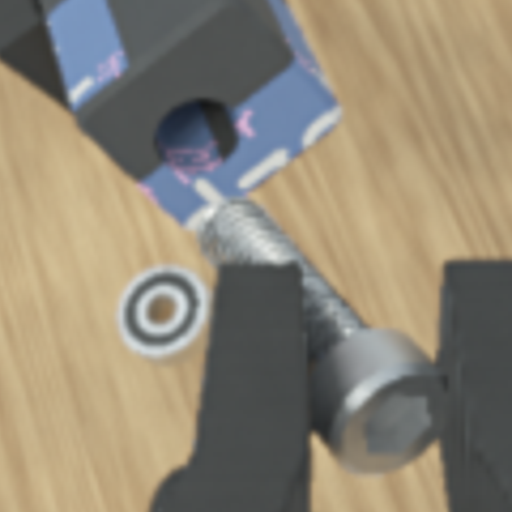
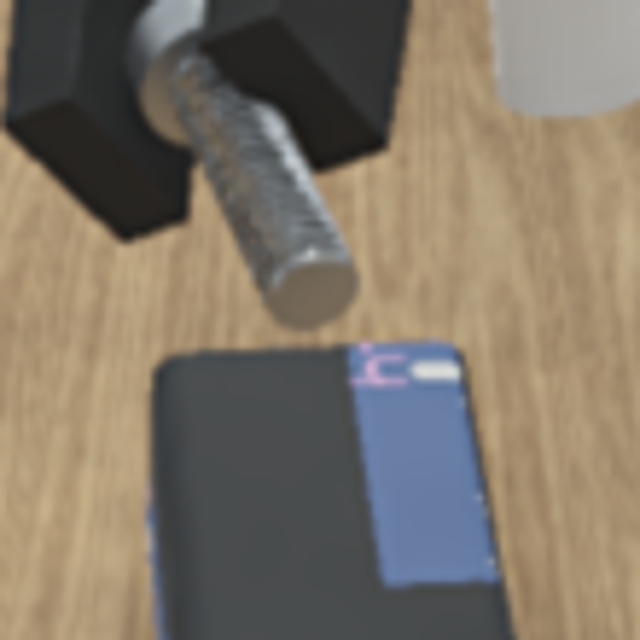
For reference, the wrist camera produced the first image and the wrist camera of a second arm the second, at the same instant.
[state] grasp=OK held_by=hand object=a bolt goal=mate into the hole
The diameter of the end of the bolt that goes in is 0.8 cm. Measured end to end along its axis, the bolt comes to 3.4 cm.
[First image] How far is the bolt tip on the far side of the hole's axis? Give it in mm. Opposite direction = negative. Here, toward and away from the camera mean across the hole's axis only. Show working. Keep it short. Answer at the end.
The first image: tip at (229, 227), hole at (197, 136)
The second image: tip at (314, 294), hole at (329, 440)
Let g be the gap along the axis, d the offset away from the first image's camera, and s the offset to the right in the first image
s ≈ -0.2 mm
In the first image it looks 9.8 mm out along the axis: 0.56 g + 0.83 d = 9.8
In the second image it looks 11.3 mm out along the axis: 0.78 g - 0.62 d - 0.12 s = 11.3
Solving: g = 15.5 mm, d = 1.3 mm
Answer: 1.3
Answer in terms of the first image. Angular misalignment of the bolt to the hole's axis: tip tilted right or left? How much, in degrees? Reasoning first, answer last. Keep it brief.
Tip at (229, 227)
30 mm back along its center line: (372, 396)
If it were straight, that would be at (301, 417)
The difference has a component of 74.7 px right
At about 11.19 px/mm, that's 74.7 / 11.19 = 6.7 mm
Its tail end leans asin(6.7 / 30) = 13° that way, so its tip points left
Answer: left, 13°
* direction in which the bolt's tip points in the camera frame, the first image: [-0.44, -0.51, 0.74]
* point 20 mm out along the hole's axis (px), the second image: (301, 242)
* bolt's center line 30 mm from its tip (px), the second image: (207, 71)
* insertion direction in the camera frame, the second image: [0.08, 0.84, -0.54]
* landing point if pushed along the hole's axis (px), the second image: (337, 449)
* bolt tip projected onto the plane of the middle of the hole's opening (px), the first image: (199, 146)
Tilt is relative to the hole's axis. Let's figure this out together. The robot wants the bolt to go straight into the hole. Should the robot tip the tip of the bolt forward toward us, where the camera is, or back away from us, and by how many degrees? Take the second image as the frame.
Back away from us, 5 degrees.
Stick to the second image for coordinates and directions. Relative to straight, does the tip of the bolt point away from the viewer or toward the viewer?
toward
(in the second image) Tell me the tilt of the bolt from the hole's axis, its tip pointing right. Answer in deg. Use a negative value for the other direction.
12
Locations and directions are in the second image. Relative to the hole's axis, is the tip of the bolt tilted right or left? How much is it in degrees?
right, 12°
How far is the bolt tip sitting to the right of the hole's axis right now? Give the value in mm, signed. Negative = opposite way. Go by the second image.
0.4
